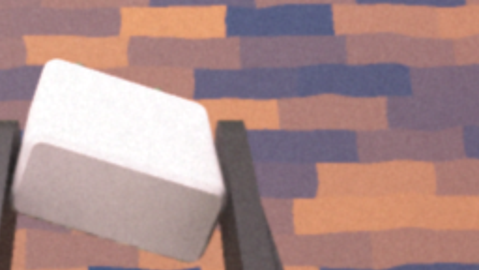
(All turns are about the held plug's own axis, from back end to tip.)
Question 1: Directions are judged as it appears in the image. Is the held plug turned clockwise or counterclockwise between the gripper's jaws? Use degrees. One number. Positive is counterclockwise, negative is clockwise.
-19
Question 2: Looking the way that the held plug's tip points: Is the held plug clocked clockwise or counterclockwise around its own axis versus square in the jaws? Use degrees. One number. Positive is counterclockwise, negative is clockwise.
-19
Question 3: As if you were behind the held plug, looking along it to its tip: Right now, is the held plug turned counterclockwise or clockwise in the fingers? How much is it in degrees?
19° clockwise
